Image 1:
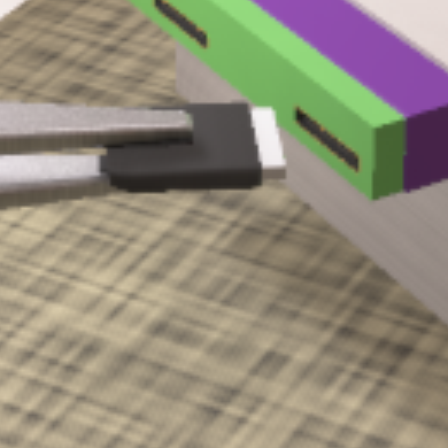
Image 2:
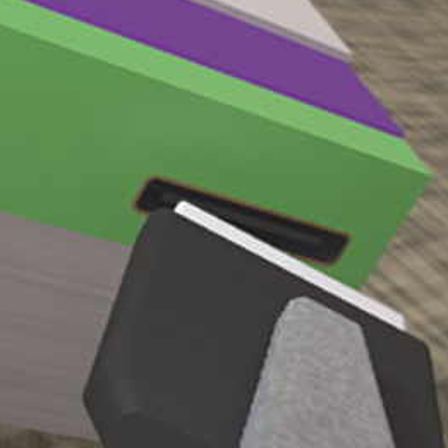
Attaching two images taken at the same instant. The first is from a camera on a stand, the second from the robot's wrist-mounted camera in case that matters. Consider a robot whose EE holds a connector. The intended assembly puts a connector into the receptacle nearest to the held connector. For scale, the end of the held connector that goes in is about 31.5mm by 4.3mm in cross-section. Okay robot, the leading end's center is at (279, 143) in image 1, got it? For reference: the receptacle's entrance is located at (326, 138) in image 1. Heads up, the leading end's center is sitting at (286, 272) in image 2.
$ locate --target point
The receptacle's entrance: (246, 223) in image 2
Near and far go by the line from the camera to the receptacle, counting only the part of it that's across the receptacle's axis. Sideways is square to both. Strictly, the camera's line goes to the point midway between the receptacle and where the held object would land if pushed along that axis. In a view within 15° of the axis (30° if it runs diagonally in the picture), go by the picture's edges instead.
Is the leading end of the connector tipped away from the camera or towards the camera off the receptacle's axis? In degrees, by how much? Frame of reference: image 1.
towards, 20.8°
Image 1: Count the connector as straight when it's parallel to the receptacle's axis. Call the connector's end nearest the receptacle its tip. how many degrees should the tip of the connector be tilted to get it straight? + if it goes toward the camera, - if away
-20.8°
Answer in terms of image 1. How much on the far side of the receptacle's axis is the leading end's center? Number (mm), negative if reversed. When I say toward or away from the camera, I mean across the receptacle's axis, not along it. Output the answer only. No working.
-1
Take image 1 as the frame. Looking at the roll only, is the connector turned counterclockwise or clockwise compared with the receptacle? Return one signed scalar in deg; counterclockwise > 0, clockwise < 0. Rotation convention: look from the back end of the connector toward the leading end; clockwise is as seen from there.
0.0
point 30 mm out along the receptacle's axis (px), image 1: (232, 167)
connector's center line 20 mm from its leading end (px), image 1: (205, 145)
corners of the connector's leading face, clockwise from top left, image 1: (272, 107), (286, 166), (285, 180), (272, 120)
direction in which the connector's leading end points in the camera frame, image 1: [1.00, -0.03, 0.07]
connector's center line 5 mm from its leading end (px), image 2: (285, 291)
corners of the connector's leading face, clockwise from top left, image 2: (181, 198), (406, 317), (389, 343), (164, 227)
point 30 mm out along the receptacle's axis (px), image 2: (329, 373)
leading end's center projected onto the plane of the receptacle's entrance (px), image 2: (249, 205)
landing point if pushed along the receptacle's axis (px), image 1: (324, 129)
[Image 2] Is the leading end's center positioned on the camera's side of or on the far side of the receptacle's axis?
camera's side
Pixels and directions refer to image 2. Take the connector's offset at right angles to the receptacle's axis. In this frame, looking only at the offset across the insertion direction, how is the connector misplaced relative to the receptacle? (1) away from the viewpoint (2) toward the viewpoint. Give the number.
2
